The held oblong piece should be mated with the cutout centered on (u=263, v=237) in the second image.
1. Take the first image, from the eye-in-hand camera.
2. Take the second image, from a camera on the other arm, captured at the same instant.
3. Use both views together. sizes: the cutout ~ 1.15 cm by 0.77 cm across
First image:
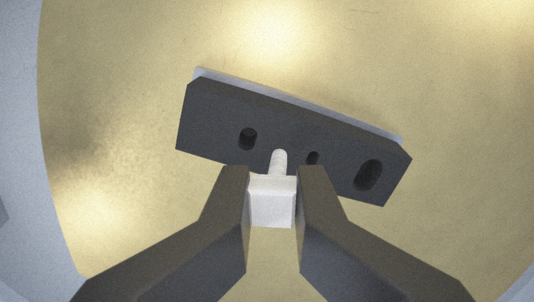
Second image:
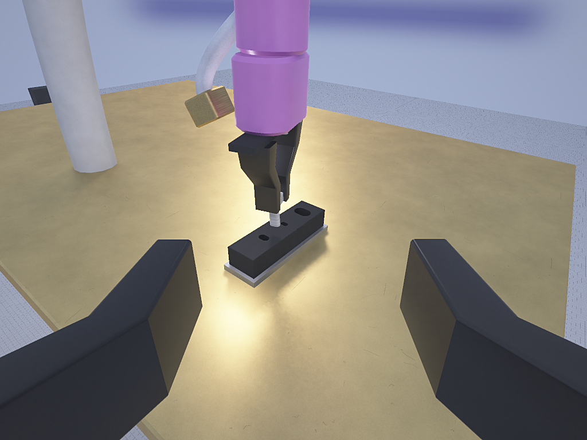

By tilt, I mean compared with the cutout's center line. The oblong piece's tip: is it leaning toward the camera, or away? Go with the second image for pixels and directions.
away

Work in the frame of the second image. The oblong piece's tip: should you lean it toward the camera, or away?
toward

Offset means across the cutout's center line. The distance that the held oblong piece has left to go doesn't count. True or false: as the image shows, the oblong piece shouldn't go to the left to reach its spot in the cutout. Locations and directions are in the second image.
False

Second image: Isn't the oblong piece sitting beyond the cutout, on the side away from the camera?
Yes

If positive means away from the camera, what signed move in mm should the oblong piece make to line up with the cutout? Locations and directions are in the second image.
-10.6 mm

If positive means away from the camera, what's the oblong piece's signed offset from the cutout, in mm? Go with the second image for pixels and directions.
+10.6 mm

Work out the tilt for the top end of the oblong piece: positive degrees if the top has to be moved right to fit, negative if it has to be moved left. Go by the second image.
+3°

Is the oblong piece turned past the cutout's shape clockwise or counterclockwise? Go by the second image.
counterclockwise

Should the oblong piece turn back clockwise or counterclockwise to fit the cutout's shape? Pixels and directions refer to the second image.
clockwise

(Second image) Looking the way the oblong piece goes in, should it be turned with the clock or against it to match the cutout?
With it
